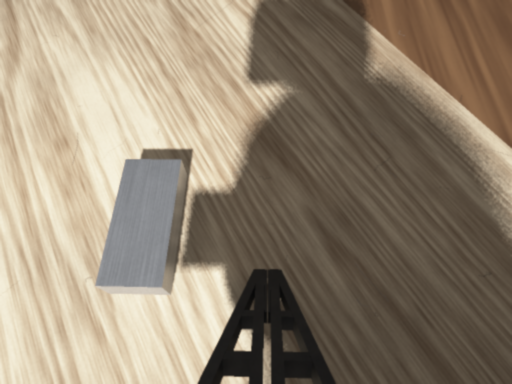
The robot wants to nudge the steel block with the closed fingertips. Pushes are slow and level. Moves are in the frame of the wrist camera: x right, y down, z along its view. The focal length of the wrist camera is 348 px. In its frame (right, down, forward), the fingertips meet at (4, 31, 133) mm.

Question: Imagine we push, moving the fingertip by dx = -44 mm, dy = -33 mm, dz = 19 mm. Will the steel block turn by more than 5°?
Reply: Yes

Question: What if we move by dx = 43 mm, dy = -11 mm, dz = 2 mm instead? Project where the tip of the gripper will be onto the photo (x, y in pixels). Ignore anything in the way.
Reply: (377, 245)

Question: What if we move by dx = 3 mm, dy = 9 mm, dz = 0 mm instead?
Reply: (274, 297)

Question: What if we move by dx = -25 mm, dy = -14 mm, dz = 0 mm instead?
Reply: (201, 238)
